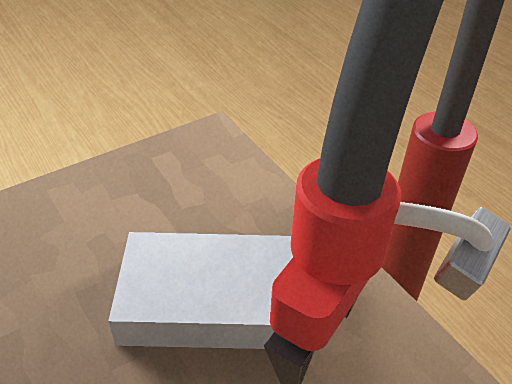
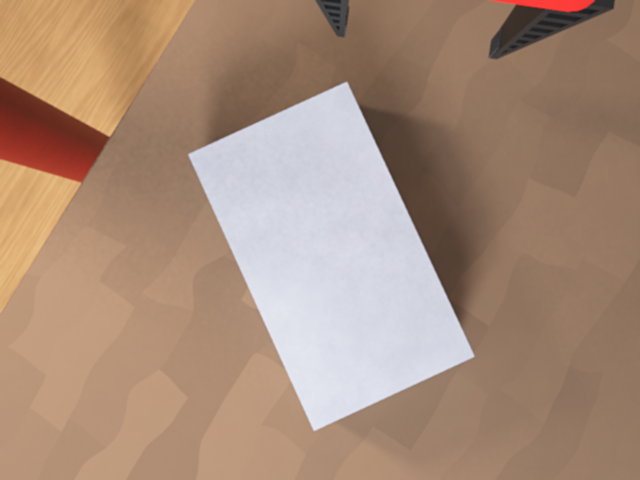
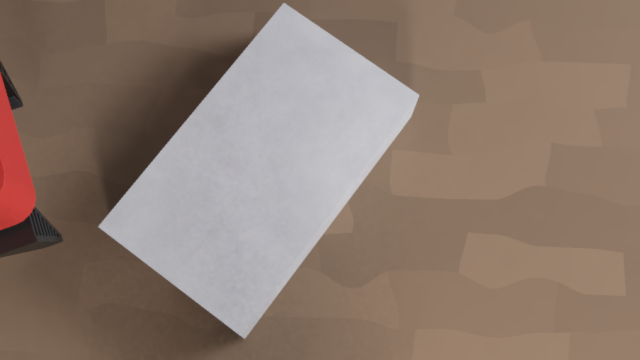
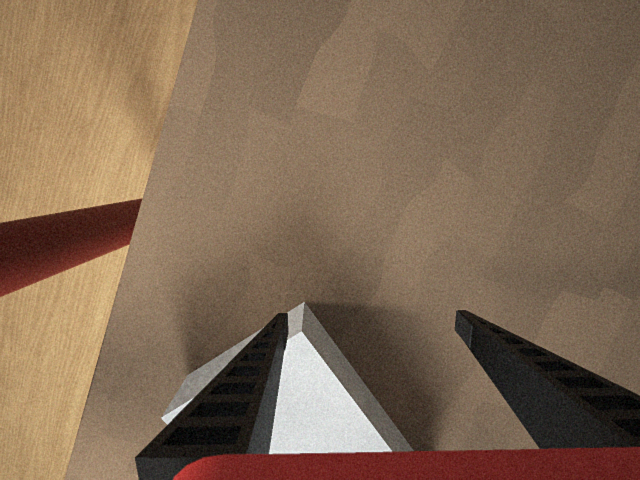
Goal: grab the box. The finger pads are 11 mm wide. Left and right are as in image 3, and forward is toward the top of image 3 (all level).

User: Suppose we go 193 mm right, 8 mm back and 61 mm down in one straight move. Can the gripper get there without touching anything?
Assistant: No
